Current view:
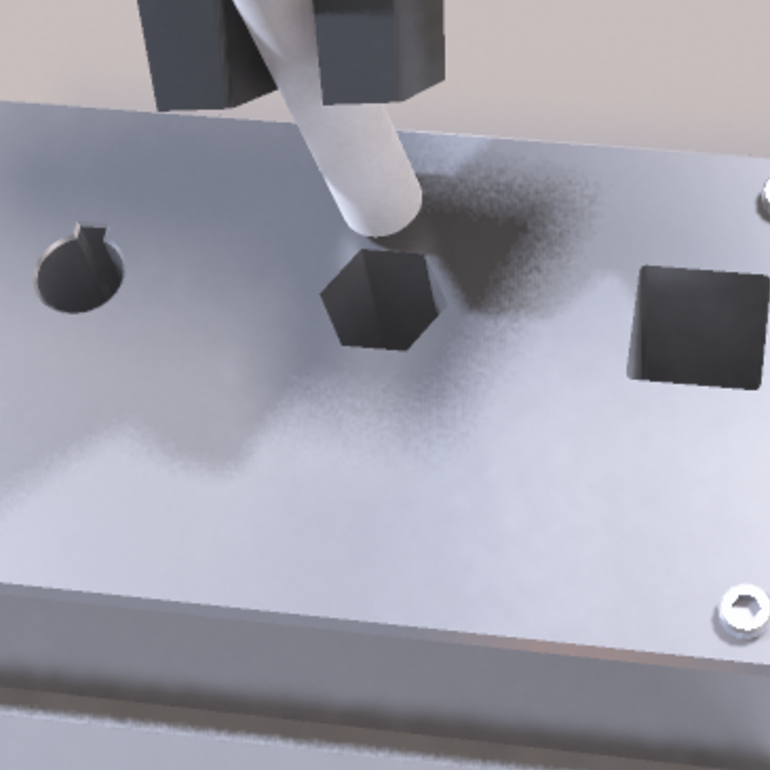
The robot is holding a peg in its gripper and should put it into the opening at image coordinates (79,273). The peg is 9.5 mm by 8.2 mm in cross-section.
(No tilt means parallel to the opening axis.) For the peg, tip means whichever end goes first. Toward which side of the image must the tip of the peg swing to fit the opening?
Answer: Left
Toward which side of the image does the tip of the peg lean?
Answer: Right
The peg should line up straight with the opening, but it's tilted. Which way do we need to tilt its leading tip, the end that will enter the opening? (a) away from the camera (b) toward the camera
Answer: a
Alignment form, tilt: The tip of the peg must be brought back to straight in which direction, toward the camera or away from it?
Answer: The tip must be brought back 5° away from the camera.
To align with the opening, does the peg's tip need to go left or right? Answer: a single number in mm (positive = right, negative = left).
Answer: -31
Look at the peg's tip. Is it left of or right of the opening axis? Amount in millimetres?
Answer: 31 mm right
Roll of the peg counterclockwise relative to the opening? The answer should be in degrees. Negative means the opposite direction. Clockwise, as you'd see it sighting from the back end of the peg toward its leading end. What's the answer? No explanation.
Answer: 1
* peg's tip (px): (383, 205)
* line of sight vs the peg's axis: 39 deg
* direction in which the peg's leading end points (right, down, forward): [0.23, 0.47, 0.85]
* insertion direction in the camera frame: [0.07, 0.45, 0.89]
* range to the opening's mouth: 21.3 cm
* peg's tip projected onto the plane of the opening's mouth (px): (386, 215)
